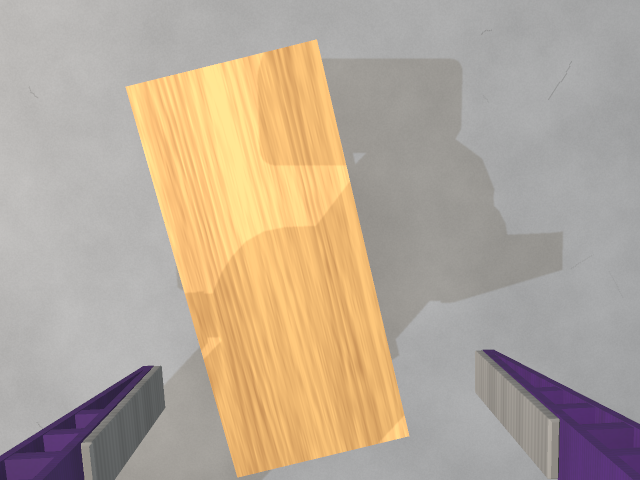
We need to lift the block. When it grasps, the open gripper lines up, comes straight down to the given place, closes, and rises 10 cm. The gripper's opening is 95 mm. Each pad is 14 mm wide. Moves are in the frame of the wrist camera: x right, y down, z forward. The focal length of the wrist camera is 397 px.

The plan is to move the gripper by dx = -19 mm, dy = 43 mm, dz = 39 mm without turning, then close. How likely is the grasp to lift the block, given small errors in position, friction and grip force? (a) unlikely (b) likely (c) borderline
a
